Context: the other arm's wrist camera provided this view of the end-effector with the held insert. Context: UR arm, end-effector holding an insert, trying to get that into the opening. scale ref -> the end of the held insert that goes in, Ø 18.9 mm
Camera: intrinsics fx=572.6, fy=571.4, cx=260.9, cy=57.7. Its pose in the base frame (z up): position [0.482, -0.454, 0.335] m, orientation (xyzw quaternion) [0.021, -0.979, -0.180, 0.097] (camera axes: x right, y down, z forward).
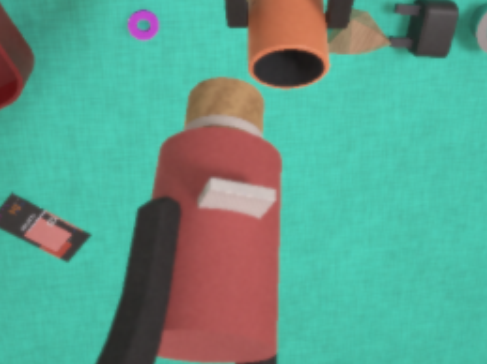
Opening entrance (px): [288, 69]
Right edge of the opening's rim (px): [324, 68]
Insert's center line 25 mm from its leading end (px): [217, 191]
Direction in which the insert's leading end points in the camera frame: [0.04, -0.79, 0.62]
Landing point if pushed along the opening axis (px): [227, 60]
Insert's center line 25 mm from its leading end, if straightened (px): [224, 195]
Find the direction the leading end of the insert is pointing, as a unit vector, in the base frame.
[-0.16, -0.52, -0.84]
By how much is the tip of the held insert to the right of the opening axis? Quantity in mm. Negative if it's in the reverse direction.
-16.1
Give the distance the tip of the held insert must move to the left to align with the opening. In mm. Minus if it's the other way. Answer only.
-16.1
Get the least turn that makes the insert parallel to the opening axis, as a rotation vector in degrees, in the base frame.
[-4, -3, 3]
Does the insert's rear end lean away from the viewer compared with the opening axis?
No
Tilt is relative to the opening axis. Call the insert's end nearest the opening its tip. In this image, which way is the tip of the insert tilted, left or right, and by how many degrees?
Right, 3 degrees
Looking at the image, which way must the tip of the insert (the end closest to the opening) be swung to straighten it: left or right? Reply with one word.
left
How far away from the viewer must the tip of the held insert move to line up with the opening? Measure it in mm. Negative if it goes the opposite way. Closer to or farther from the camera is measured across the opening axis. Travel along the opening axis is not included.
4.6
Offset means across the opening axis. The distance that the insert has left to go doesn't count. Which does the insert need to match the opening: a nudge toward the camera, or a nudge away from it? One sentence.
It needs a nudge away from the camera.
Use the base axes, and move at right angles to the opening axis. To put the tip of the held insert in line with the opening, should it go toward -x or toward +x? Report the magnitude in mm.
-x, 16.6 mm
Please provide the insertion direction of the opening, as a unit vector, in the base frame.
[-0.09, -0.59, -0.80]
